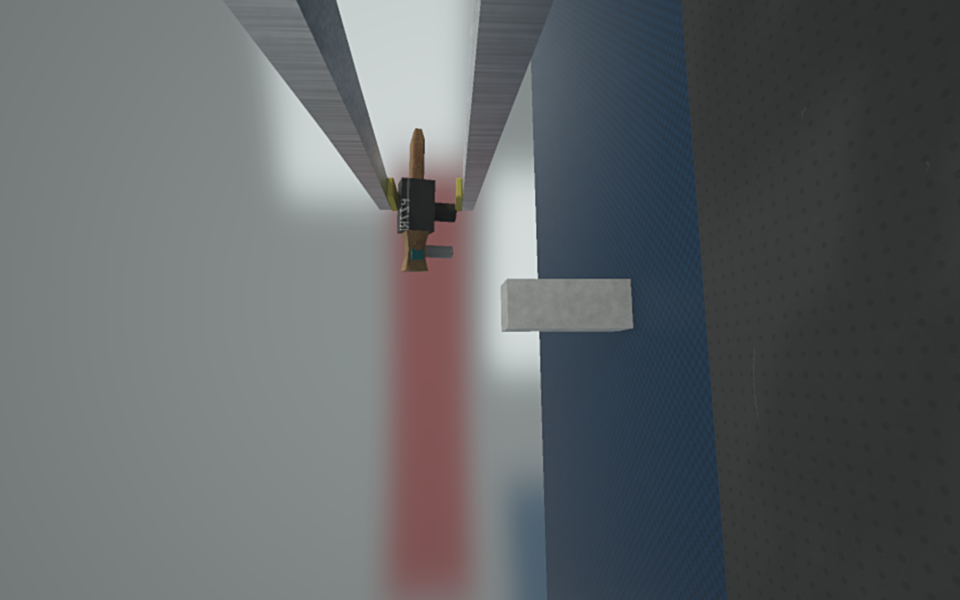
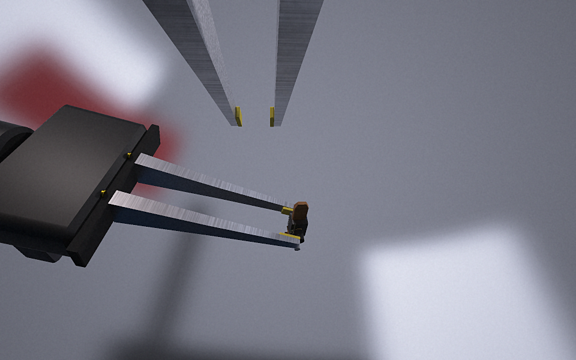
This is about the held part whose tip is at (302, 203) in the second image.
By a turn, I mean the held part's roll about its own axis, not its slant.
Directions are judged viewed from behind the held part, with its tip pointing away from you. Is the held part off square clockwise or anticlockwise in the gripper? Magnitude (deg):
Clockwise, 12 degrees
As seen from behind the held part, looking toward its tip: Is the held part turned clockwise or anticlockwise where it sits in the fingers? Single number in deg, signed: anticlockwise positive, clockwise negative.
-12
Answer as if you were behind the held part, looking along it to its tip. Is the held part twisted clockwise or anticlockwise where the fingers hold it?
Clockwise
